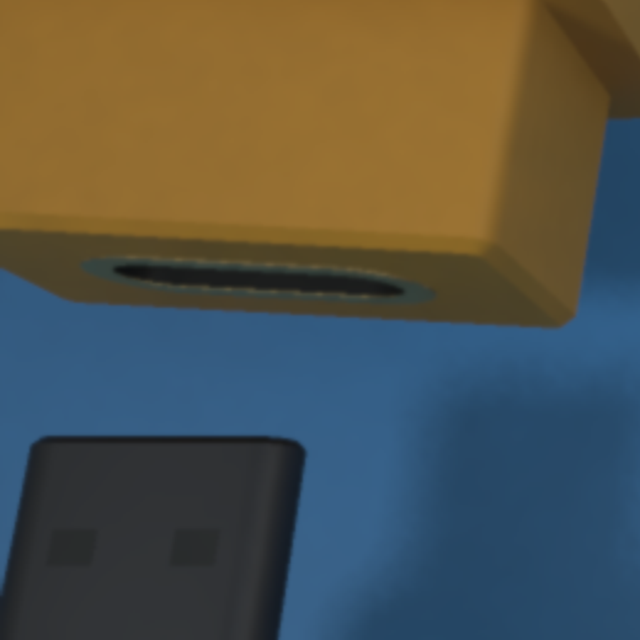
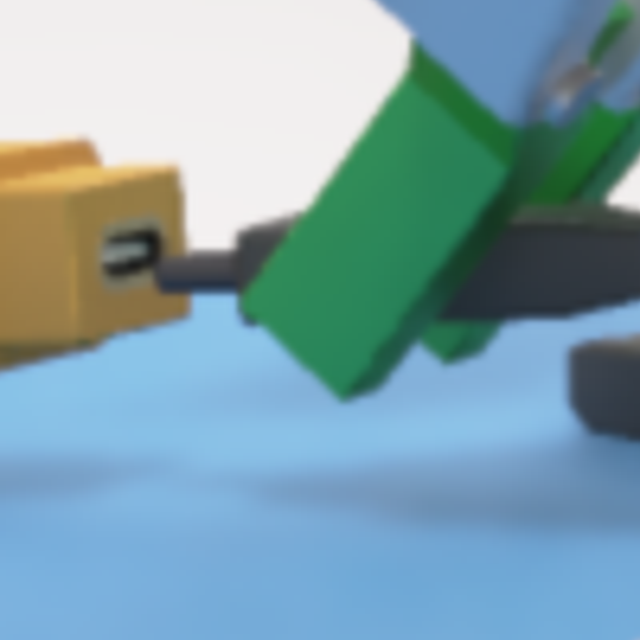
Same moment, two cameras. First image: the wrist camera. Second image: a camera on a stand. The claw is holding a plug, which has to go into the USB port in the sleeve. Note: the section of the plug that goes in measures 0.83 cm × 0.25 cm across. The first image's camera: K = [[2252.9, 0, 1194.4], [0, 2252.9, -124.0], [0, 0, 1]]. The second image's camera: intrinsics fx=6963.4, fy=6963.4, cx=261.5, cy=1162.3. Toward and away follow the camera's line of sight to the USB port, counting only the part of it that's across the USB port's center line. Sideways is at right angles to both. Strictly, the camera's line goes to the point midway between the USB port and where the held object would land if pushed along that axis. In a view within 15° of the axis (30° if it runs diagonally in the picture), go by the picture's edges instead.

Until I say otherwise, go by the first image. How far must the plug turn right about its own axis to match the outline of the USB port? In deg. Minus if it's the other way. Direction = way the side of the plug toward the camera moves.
1

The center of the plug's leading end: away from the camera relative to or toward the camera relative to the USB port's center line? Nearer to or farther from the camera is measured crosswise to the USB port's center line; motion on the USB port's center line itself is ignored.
away

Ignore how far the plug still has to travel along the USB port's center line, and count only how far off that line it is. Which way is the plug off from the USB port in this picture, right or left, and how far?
Left, 1.6 mm

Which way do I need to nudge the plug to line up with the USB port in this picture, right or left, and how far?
Right, 1.6 mm

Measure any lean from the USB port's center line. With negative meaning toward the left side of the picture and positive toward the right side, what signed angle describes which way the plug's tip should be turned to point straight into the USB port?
+3°

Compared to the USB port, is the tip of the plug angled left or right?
Left.
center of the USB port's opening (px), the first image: [260, 280]
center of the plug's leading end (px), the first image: [170, 440]
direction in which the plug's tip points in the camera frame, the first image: [0.00, -0.92, 0.39]
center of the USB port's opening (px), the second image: [132, 253]
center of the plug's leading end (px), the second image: [177, 272]
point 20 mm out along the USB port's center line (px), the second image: [378, 247]
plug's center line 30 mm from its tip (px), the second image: [563, 261]
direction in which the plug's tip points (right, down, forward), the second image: [-0.90, -0.03, 0.43]
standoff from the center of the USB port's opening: 4.8 mm
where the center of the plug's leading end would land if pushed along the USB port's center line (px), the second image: [118, 273]
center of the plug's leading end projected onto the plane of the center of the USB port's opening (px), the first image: [205, 284]
